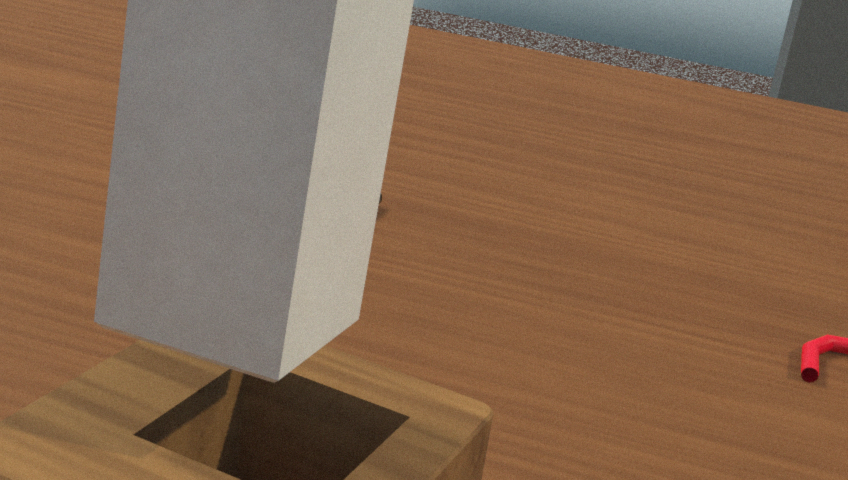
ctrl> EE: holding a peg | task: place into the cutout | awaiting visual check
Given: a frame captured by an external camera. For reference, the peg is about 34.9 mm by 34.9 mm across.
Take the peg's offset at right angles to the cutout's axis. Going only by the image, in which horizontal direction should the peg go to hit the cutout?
Rightward
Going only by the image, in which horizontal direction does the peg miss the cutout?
Leftward
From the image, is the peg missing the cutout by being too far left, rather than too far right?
Yes
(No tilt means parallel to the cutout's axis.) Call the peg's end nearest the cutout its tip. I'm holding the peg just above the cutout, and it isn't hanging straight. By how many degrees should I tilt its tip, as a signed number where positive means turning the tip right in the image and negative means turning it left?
3°
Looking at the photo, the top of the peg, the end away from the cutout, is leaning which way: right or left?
right
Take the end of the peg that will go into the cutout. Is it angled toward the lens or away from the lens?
Toward the lens
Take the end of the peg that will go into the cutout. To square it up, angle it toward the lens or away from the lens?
Away from the lens
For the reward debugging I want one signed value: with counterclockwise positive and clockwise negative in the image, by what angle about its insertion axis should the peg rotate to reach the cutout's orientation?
-6°
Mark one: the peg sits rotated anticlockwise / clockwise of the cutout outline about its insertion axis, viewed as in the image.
anticlockwise
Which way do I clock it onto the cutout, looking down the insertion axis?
Clockwise
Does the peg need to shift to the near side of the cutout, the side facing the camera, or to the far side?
near
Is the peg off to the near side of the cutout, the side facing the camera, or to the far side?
far
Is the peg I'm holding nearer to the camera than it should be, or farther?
It's farther than it should be.
